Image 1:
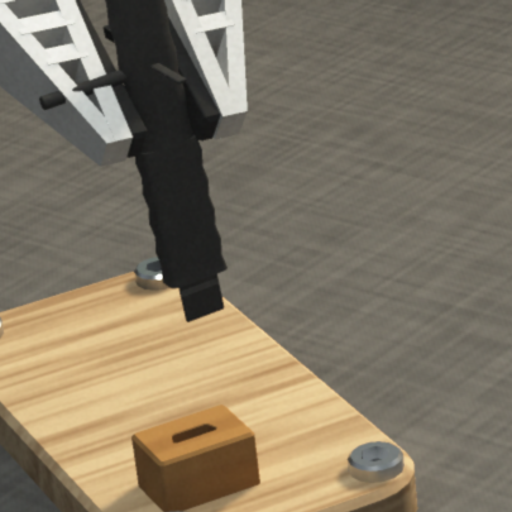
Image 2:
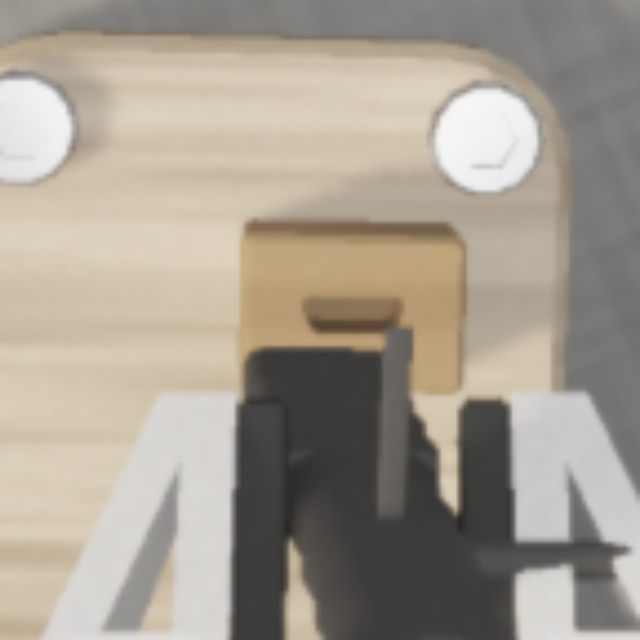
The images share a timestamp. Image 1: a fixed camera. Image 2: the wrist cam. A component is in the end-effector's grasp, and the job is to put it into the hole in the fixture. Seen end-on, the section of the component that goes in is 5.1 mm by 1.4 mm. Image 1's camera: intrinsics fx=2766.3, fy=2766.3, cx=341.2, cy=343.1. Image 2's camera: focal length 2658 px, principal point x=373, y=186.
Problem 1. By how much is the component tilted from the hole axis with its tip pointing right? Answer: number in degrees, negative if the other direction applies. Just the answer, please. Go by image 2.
-3

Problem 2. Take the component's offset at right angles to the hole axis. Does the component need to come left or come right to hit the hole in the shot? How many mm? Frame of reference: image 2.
Right, 3.4 mm

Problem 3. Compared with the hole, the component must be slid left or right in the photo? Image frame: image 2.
Right

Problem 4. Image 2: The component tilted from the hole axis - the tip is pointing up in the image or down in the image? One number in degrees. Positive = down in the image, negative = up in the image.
-5

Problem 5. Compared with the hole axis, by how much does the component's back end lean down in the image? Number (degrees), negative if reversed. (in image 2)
5
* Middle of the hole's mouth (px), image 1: x=192, y=432
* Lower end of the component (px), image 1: x=203, y=314
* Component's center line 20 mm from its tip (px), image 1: x=169, y=160
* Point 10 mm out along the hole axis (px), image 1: x=182, y=360
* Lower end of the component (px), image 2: x=307, y=360
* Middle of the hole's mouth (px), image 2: x=354, y=315
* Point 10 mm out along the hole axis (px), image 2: x=366, y=345
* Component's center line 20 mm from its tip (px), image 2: x=352, y=475
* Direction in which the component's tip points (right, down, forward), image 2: [-0.12, -0.19, 0.97]
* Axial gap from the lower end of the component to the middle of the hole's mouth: 15.2 mm
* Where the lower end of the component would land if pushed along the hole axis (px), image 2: x=295, y=313
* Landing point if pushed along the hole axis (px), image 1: x=217, y=424

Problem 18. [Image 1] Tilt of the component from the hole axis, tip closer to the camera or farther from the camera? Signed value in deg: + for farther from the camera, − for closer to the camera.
-3

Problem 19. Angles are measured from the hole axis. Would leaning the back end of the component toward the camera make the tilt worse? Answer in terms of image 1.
No

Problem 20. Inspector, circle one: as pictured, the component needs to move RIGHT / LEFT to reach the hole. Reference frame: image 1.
Left
